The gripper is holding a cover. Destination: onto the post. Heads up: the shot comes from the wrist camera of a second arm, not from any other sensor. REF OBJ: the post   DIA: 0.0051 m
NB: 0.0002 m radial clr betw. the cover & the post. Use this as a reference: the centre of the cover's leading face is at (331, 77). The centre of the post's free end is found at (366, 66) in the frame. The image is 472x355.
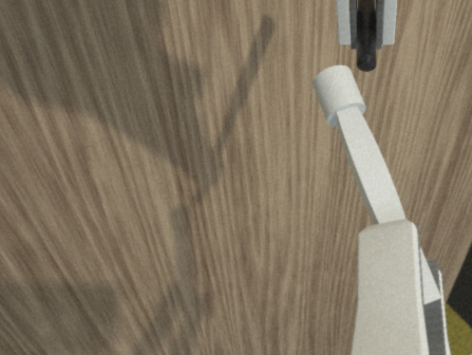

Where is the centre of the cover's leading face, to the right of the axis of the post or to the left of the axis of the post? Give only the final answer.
left

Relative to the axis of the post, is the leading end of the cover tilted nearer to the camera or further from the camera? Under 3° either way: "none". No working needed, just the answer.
nearer

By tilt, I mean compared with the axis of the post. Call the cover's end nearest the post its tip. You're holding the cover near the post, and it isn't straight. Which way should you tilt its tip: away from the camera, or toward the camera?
away

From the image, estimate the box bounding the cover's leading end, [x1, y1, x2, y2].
[312, 64, 350, 90]

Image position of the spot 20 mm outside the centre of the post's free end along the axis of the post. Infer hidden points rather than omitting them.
(366, 126)

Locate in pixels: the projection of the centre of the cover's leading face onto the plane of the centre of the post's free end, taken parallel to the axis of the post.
(332, 65)
